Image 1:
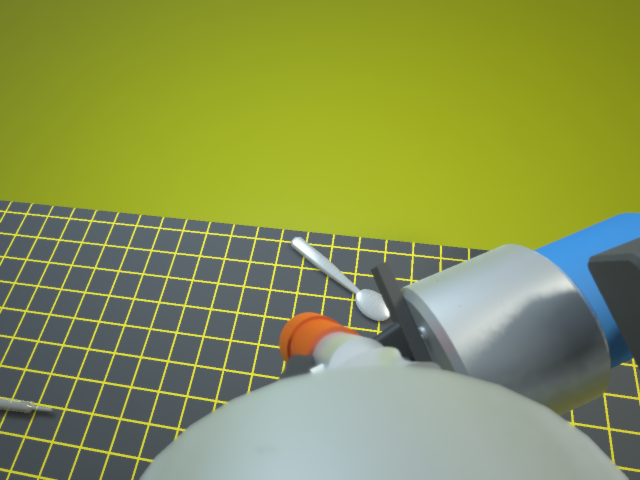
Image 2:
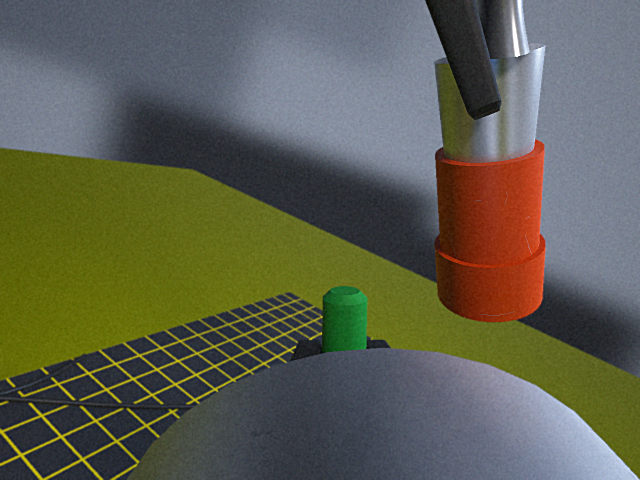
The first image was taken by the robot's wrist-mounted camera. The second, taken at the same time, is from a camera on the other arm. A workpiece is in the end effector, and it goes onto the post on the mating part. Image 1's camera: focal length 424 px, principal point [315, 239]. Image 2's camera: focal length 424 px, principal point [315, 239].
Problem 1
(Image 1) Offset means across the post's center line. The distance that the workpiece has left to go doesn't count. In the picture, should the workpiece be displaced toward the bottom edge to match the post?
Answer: Yes

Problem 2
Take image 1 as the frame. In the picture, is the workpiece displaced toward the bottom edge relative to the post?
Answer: No

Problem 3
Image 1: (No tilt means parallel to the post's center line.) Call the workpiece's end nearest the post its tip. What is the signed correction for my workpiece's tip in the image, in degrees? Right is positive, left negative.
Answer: 18°

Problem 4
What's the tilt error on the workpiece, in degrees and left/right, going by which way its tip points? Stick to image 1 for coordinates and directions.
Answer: 18° left

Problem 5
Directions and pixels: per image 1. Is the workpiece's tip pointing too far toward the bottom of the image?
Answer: No

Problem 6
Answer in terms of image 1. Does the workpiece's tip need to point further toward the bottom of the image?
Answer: Yes

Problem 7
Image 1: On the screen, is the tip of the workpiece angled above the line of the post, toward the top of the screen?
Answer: Yes
